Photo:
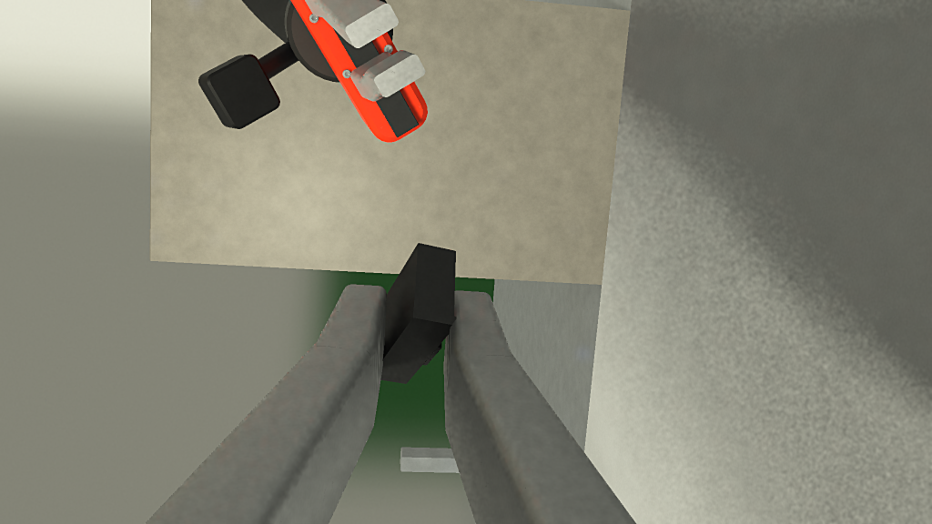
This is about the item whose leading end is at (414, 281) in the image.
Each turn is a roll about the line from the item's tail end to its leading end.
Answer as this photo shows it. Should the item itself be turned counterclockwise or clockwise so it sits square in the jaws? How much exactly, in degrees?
16° counterclockwise

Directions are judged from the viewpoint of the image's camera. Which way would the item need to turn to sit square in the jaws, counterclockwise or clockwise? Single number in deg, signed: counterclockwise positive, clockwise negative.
16

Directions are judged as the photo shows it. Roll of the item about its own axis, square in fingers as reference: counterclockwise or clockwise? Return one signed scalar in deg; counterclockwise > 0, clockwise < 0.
-16
